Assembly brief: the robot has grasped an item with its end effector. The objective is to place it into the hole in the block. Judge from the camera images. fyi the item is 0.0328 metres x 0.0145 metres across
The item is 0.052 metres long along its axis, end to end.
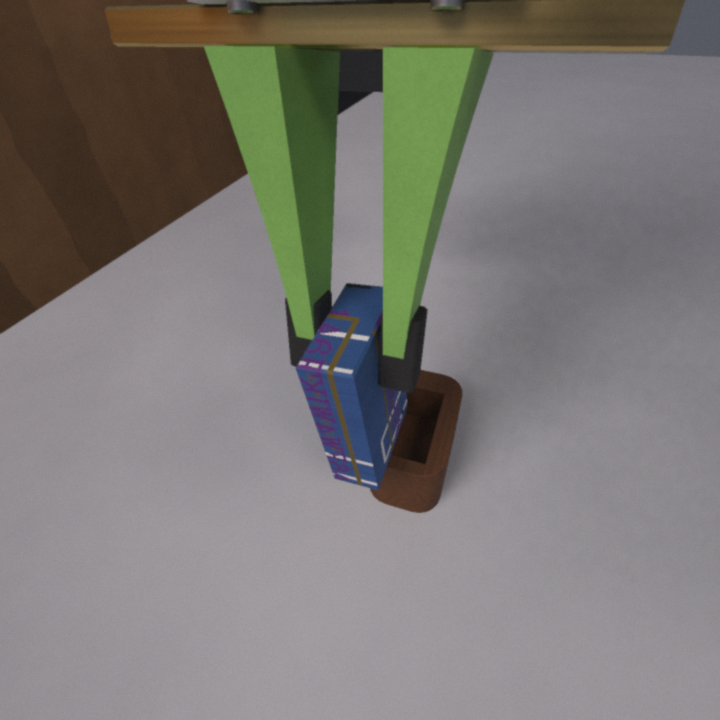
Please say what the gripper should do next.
Swing the item's top 5° right, pivoting on its tip. Shift the item 15 mm right and 19 mm away from the camera. Then push it straight in.
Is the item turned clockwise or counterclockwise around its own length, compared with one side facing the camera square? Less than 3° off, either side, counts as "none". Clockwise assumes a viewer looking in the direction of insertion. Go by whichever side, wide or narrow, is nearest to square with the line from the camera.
Clockwise
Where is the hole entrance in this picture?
(415, 421)
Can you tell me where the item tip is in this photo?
(373, 441)
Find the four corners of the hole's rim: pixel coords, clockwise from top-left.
(406, 385), (444, 393), (425, 464), (382, 452)
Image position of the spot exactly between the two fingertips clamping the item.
(354, 370)
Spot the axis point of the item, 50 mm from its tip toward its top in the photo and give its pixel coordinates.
(350, 330)
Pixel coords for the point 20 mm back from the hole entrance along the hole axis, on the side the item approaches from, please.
(418, 386)
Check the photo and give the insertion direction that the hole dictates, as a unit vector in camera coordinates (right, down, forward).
[0.04, 0.71, 0.70]
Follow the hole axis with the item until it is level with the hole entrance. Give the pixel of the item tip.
(374, 463)
